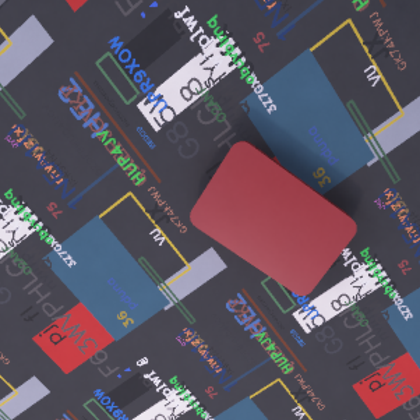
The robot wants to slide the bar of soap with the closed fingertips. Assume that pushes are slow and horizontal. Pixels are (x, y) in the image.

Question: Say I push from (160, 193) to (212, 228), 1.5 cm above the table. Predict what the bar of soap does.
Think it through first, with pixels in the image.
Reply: In the image, it goes mostly right.
The center of mass is at (273, 219).
The push's line passes below the center of mass.
Pushing right, below the center of mass, turns it counterclockwise.
Answer: It slides, and turns counterclockwise by about 10° (seen from above).
